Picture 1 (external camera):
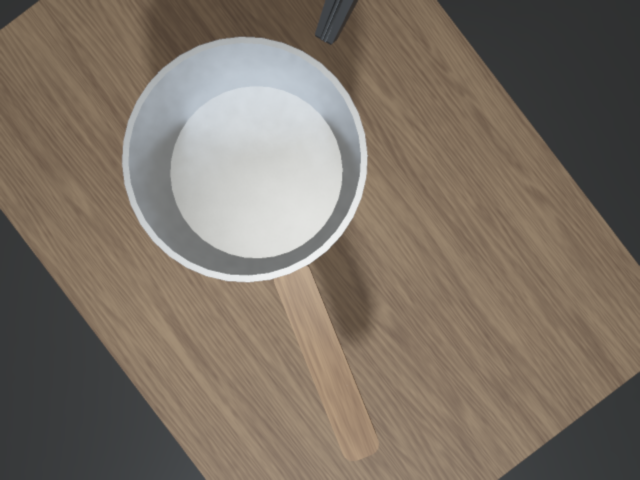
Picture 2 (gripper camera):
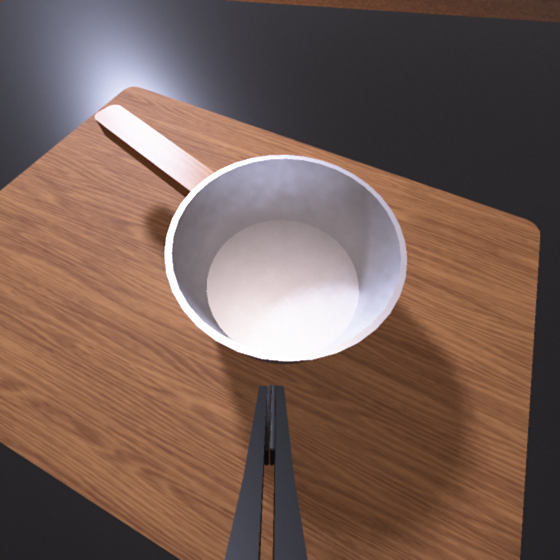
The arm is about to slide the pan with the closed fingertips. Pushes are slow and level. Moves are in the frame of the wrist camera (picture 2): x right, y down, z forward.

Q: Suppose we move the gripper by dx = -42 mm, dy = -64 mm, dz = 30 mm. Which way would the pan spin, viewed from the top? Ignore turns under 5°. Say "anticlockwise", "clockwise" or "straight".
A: clockwise

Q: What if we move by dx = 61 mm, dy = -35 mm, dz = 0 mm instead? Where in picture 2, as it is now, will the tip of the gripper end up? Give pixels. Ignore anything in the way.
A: [401, 317]

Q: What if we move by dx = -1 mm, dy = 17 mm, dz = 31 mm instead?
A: [271, 401]
